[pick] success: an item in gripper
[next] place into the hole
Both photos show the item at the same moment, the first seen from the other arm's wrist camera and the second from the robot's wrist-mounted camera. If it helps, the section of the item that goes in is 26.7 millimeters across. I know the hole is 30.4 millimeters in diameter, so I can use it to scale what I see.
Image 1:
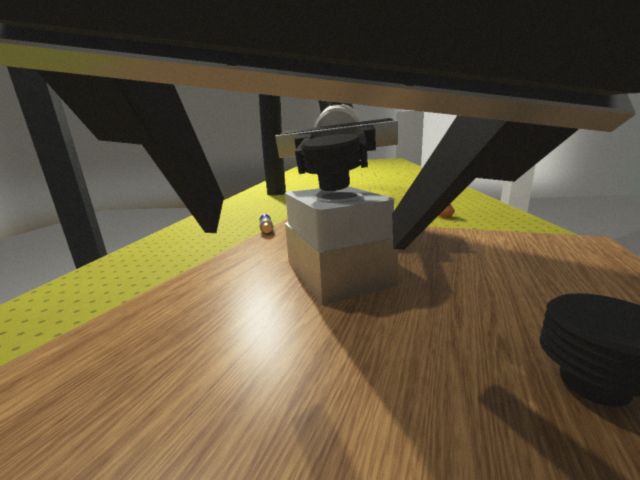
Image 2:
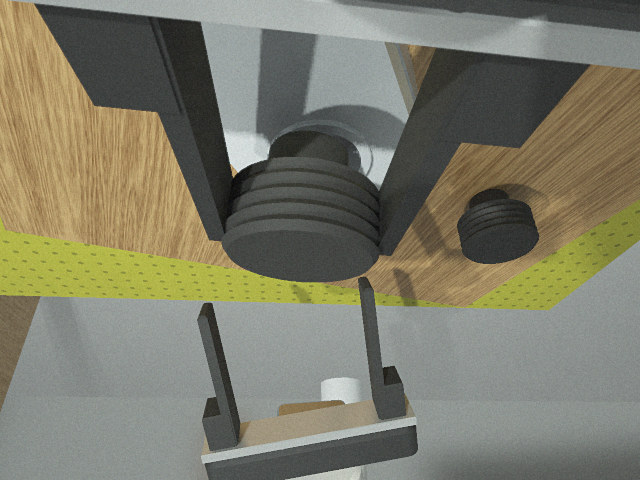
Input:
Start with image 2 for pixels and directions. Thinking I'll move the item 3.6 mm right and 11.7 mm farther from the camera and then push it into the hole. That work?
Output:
No. Swing the item's rear end 4° right and 9° closer to the camera, pivoting on its leading end. Then make that move, and push it straight in.
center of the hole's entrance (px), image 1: (339, 195)
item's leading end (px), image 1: (334, 186)
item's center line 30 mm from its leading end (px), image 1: (330, 150)
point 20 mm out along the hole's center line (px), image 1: (338, 170)
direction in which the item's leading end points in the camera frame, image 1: [0.13, 0.88, 0.46]
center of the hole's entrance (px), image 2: (319, 163)
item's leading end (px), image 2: (309, 153)
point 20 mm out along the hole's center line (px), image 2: (319, 207)
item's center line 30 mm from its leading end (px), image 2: (302, 235)
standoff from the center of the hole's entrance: 6.4 mm
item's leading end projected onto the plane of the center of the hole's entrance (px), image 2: (309, 139)
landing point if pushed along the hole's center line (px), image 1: (334, 193)
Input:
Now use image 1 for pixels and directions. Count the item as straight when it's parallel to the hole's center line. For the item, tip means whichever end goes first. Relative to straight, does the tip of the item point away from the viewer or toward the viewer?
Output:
away
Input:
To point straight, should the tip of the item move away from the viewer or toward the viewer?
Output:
toward
